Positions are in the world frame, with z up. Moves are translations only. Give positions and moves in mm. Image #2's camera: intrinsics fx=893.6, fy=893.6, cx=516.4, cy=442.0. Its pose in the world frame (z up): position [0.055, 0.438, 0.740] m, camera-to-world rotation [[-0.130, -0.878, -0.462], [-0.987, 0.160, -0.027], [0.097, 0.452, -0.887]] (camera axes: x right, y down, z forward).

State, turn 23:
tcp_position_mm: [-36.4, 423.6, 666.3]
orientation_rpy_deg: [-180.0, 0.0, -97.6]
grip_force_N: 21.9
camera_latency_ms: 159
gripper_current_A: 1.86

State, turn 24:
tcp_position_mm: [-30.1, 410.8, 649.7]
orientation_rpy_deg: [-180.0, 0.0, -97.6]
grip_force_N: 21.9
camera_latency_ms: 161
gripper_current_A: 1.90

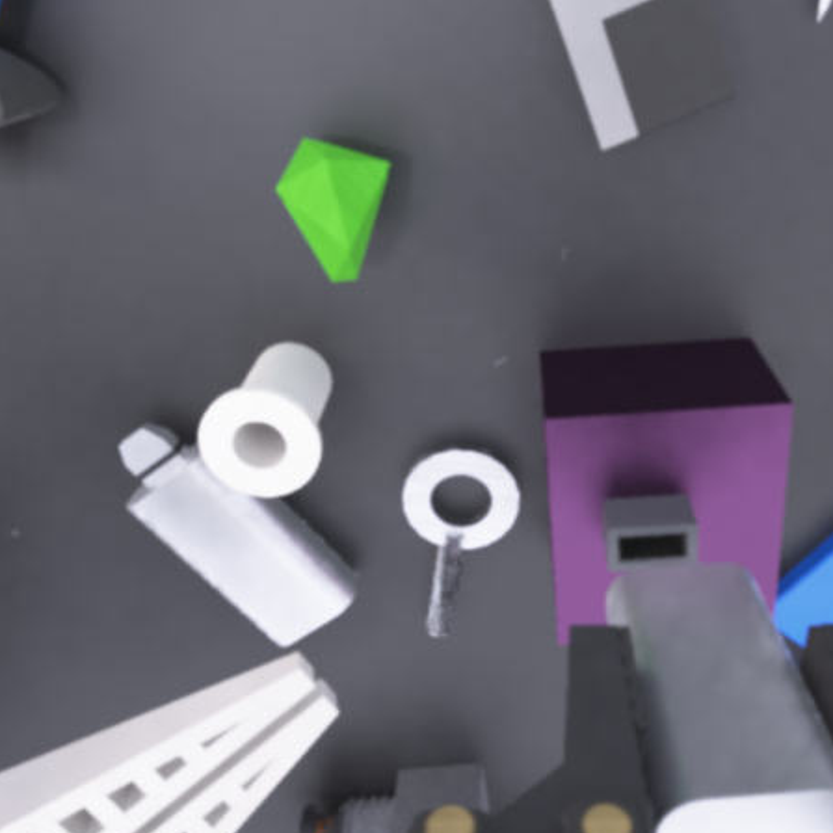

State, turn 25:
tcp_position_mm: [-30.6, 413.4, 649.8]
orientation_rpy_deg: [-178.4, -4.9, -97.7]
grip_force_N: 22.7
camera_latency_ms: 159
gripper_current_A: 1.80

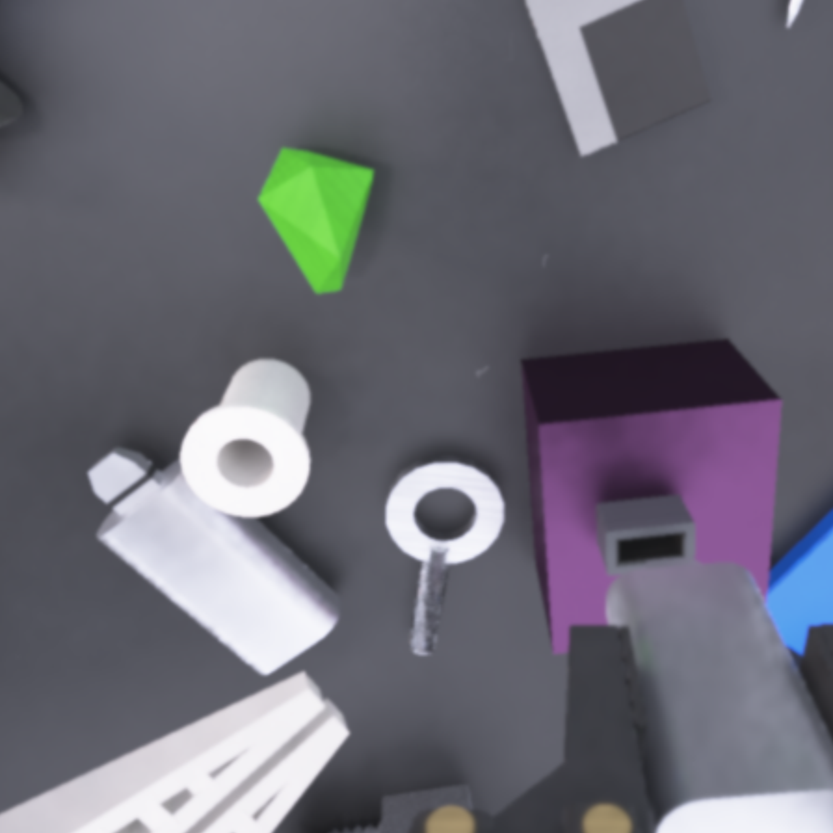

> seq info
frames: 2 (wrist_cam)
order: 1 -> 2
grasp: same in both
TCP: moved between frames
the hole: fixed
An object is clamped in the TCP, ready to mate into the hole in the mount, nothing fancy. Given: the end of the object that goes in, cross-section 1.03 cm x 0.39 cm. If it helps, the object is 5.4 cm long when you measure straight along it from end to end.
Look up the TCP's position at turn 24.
[-30.1, 410.8, 649.7]
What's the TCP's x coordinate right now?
-30.6 mm
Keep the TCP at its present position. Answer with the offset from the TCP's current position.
[0.0, 0.0, 0.0]
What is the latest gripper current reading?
1.80 A
